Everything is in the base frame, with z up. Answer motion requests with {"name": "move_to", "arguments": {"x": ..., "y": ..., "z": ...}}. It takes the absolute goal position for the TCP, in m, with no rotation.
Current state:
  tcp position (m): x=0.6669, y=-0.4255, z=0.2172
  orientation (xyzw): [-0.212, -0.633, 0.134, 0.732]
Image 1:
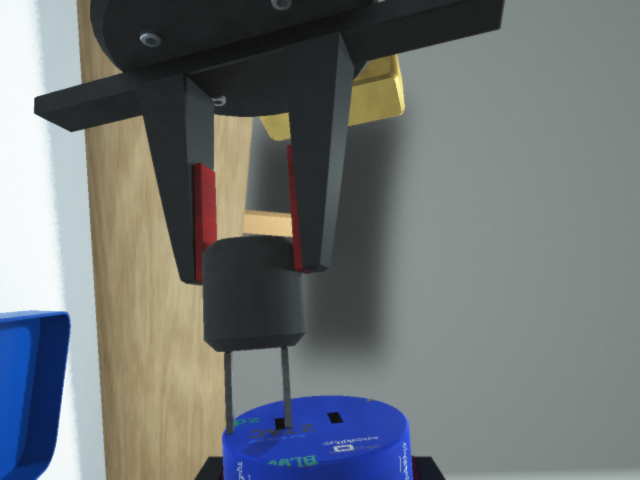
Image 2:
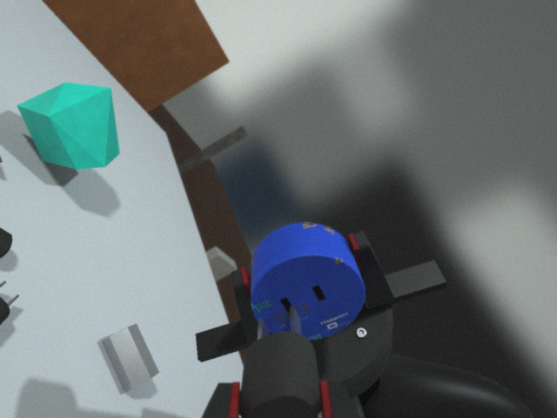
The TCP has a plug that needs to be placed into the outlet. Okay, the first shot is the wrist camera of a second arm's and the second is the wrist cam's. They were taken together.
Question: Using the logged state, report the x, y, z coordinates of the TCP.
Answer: x=0.6669, y=-0.4255, z=0.2172
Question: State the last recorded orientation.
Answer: [-0.212, -0.633, 0.134, 0.732]
